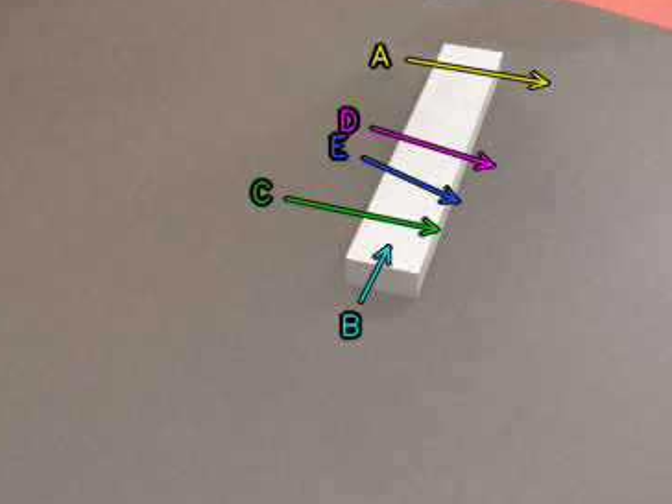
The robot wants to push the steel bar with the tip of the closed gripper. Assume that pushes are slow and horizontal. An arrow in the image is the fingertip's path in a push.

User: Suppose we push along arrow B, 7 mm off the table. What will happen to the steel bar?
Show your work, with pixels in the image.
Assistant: The push goes from (360, 301) to (388, 247).
In the image, it goes mostly up.
The center of mass is at (432, 155).
The push's line passes through the center of mass.
Pushing up, through the center of mass, slides it with almost no turn.
Answer: It slides along with almost no turn.
